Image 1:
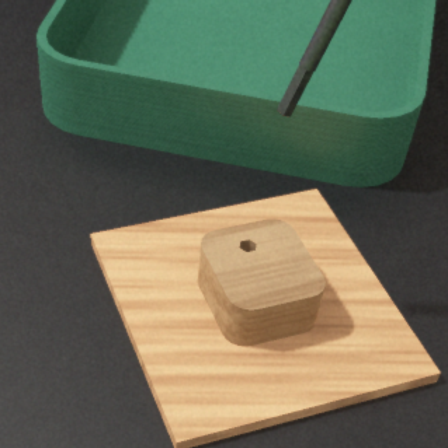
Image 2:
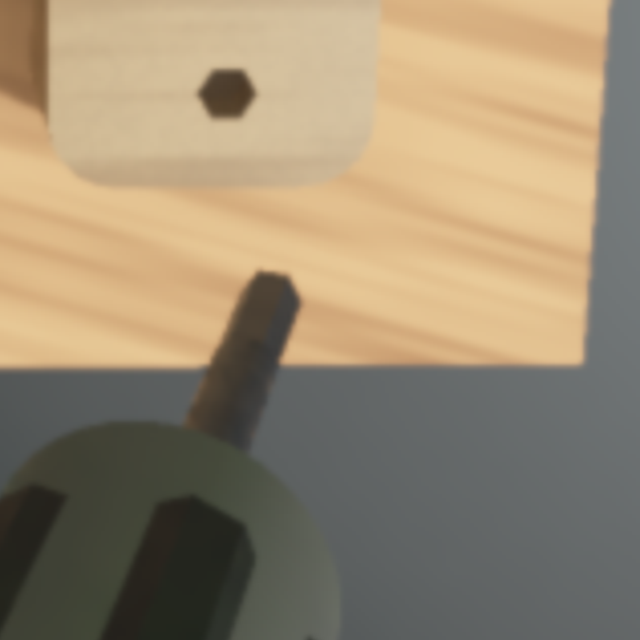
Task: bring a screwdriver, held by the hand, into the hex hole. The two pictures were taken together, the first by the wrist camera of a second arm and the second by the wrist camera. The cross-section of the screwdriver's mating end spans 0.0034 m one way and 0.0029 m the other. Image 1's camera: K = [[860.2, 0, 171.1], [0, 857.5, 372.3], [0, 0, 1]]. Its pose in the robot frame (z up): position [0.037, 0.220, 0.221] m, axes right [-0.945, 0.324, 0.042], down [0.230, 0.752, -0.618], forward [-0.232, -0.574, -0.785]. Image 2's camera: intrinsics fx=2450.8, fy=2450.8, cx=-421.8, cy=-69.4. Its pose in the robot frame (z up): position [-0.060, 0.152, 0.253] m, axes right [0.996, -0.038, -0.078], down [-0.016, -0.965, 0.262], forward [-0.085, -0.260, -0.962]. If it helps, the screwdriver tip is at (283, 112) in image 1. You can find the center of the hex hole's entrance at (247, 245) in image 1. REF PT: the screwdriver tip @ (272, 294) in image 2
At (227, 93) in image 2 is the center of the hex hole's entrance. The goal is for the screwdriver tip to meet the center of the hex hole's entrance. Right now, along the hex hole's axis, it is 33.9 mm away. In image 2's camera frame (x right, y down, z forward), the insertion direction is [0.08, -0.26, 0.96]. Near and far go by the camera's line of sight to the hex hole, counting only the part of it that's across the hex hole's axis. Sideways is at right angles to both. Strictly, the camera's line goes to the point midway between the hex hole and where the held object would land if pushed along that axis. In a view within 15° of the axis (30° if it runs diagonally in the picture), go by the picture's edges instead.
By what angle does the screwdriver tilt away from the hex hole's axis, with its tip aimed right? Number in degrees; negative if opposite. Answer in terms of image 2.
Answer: 17
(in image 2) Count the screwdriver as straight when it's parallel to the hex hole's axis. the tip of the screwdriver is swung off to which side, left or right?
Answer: right
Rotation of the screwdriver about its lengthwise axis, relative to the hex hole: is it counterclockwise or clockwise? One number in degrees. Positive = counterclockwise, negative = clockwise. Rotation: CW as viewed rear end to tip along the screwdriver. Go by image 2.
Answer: -2
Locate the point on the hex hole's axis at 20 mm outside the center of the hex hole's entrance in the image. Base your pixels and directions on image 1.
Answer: (258, 174)
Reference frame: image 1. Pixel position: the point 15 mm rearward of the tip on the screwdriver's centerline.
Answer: (320, 41)
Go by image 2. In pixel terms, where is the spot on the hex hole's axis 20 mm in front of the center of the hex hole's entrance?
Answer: (284, 200)
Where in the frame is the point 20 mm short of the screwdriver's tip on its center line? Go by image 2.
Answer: (211, 449)
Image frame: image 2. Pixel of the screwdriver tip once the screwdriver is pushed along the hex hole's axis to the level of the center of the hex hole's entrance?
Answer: (177, 96)
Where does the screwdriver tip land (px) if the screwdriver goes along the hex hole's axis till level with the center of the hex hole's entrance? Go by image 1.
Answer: (261, 242)
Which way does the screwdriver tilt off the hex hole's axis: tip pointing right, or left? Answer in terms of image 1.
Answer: Left
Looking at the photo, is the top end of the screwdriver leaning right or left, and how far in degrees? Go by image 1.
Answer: Right, 17°
